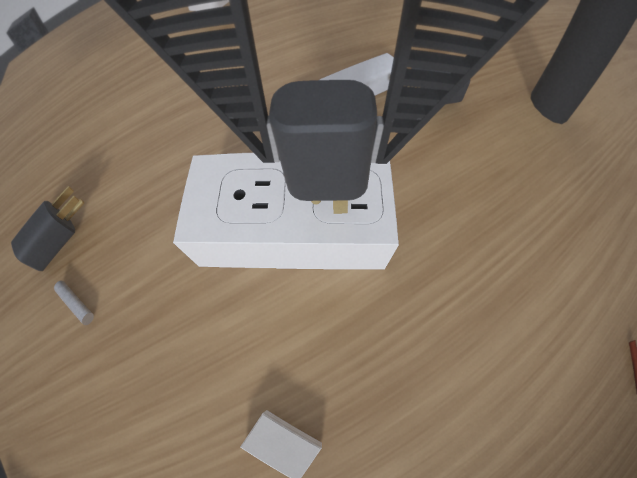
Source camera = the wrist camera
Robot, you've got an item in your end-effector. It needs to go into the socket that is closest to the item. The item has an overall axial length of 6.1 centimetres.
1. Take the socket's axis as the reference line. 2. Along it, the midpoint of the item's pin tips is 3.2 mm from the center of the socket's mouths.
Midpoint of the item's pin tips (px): (329, 200)
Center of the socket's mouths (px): (347, 194)
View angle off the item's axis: 30 degrees
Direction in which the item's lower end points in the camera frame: [0.06, 0.38, 0.92]
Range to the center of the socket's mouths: 15.4 cm
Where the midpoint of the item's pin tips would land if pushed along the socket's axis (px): (328, 203)

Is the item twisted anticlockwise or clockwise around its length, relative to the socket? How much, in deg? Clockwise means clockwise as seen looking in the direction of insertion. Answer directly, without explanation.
0 degrees

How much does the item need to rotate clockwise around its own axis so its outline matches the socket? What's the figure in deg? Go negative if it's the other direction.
0

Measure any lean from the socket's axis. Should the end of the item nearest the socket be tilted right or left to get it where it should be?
left

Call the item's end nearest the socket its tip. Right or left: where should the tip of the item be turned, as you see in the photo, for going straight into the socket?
left

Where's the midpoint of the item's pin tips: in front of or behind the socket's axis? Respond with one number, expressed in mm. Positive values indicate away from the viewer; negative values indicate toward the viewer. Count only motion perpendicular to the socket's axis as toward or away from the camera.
-5.9
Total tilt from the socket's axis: 3 degrees
